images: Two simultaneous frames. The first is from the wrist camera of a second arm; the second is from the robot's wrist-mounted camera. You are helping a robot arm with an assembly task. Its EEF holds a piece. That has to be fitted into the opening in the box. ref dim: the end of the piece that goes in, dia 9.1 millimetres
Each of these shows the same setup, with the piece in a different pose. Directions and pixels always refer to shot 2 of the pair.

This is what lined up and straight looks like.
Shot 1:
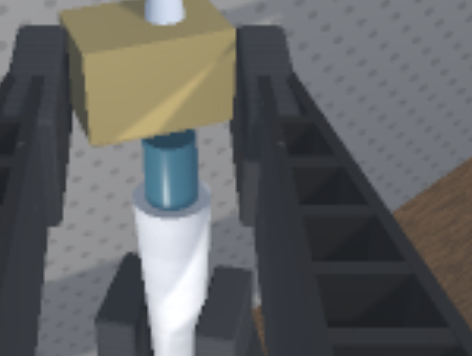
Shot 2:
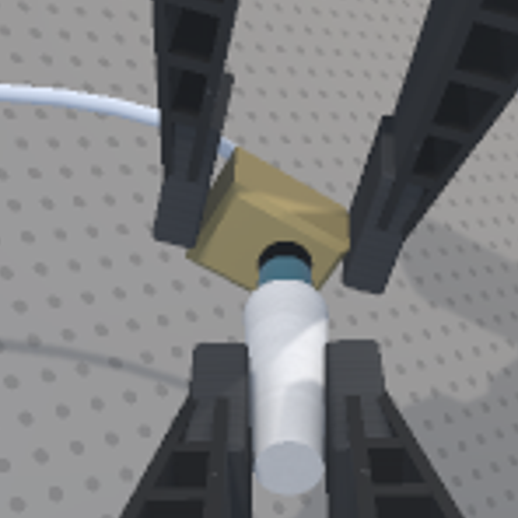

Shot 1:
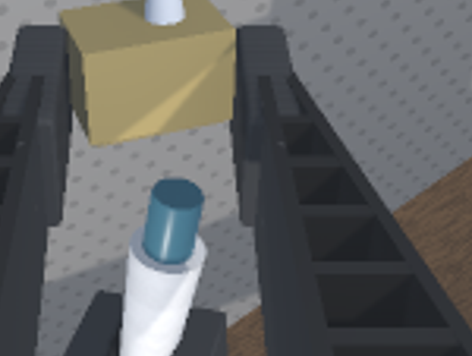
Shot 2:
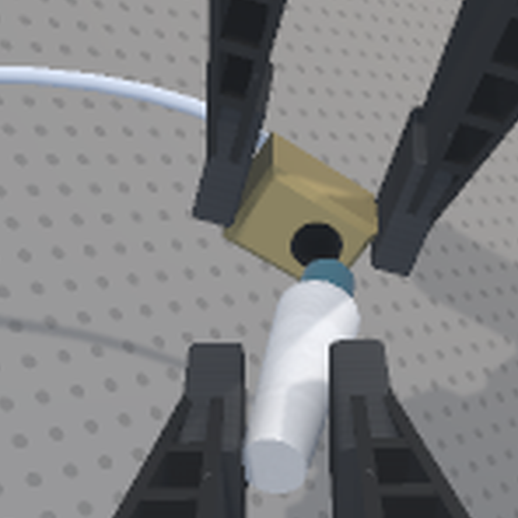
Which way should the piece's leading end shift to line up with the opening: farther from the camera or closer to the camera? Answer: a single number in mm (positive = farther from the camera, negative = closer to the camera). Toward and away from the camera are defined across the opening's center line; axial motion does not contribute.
1.1

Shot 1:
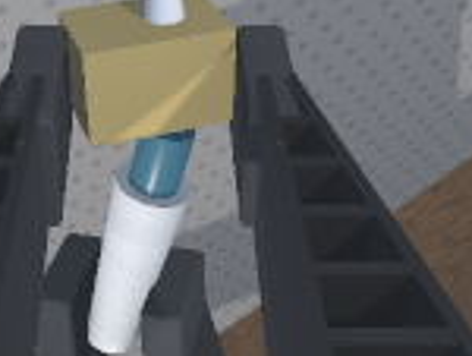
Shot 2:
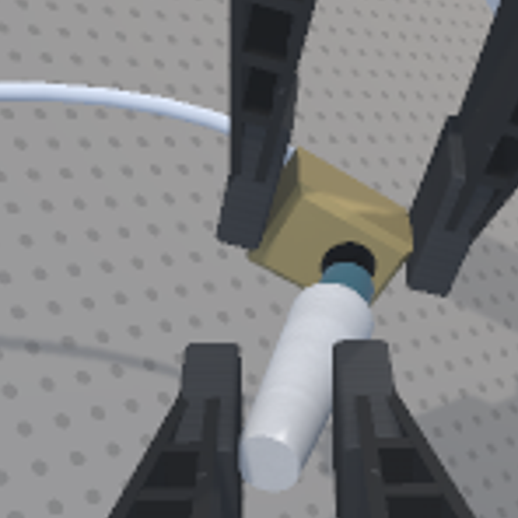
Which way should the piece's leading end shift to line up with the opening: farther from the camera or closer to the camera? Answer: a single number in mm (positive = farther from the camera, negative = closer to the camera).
-1.4

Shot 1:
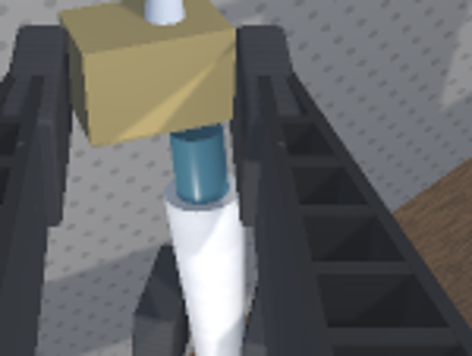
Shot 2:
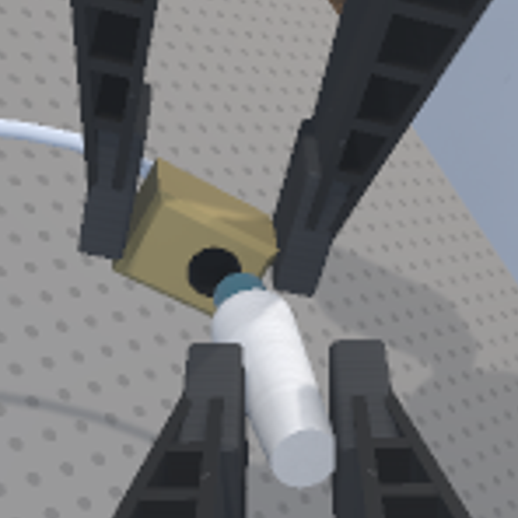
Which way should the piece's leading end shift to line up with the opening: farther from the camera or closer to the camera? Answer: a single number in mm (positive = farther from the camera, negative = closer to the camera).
-2.9

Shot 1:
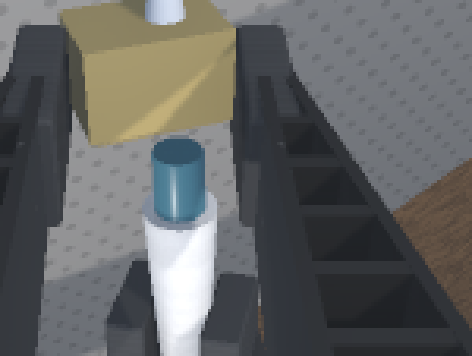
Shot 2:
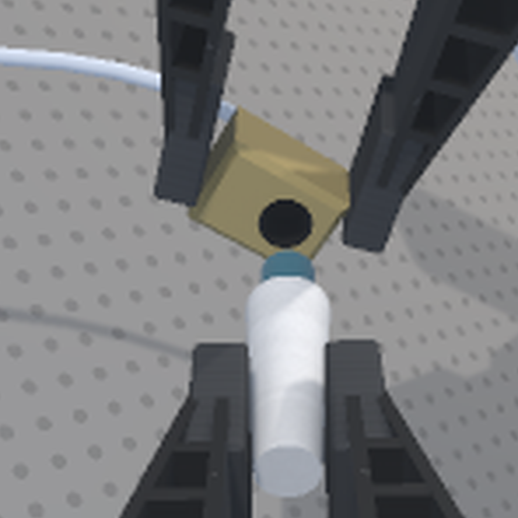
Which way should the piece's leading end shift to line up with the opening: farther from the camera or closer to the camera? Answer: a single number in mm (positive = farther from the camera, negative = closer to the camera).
-3.9
